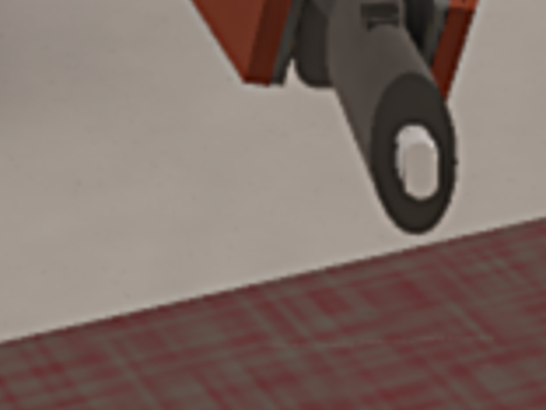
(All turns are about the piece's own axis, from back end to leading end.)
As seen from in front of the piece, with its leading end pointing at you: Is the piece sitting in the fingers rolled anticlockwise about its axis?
Yes
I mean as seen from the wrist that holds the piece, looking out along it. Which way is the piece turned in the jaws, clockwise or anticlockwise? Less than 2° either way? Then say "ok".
Clockwise
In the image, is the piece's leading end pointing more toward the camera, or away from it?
Toward
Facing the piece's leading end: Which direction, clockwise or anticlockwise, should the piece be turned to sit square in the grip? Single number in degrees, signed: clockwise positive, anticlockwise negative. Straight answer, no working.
13
